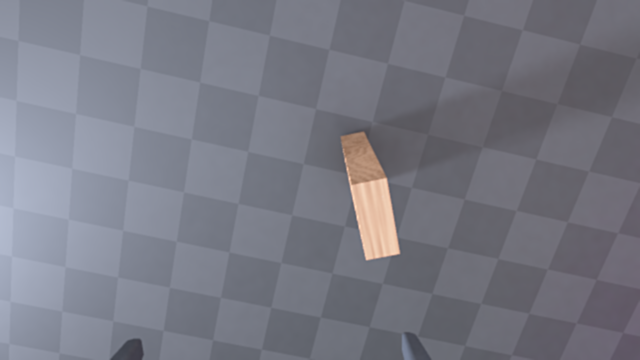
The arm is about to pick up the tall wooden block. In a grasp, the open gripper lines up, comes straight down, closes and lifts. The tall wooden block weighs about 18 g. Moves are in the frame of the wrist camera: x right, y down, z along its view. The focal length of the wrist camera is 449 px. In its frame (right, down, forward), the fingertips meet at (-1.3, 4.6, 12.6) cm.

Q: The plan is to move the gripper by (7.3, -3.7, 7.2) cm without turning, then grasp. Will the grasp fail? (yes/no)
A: yes
